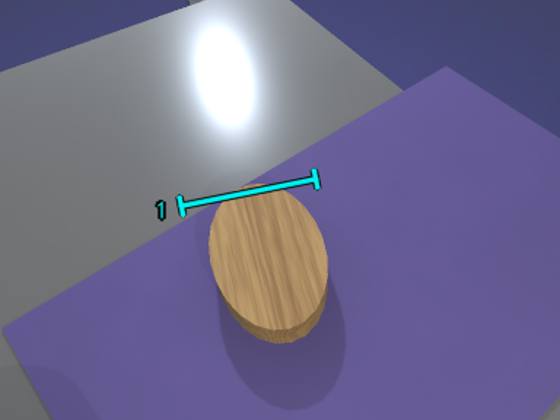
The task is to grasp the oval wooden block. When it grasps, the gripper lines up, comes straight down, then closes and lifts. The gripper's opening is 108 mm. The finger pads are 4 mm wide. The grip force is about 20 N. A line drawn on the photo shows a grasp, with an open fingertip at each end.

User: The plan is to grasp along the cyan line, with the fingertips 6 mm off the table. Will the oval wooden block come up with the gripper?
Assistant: No
